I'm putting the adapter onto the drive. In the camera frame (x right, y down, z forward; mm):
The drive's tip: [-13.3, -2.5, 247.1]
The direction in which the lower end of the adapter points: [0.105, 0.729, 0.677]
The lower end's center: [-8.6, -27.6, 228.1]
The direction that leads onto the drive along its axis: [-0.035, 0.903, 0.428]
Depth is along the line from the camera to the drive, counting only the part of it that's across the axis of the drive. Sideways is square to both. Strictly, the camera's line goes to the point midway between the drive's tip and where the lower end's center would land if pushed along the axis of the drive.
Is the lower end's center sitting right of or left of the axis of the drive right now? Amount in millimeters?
3.4 mm right

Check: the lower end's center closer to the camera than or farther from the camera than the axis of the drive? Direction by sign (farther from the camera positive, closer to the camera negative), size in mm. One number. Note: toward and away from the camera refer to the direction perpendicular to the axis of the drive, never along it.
-6.5

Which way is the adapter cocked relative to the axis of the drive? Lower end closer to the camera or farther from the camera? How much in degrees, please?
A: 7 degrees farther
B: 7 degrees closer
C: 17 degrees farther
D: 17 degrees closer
C

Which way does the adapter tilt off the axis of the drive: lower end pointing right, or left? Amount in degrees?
9 degrees right
